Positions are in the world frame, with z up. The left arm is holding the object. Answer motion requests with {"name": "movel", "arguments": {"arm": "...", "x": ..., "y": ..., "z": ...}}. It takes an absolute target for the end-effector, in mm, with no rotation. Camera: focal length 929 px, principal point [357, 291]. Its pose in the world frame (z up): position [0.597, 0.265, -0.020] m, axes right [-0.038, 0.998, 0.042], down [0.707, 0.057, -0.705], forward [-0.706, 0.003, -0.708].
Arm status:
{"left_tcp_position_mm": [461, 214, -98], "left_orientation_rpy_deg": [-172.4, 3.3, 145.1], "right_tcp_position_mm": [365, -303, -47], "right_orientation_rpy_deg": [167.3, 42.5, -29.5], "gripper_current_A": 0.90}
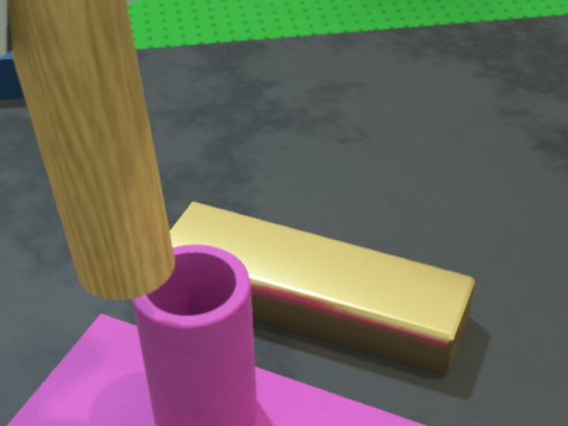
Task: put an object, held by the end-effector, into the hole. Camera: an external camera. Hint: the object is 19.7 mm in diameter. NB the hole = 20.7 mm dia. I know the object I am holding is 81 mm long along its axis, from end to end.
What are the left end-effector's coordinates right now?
[461, 214, -98]

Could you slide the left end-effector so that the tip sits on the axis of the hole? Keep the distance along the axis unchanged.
{"name": "movel", "arguments": {"arm": "left", "x": 448, "y": 224, "z": -98}}

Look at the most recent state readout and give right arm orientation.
[167.3, 42.5, -29.5]

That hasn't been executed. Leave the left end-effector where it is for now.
{"name": "movel", "arguments": {"arm": "left", "x": 461, "y": 214, "z": -98}}
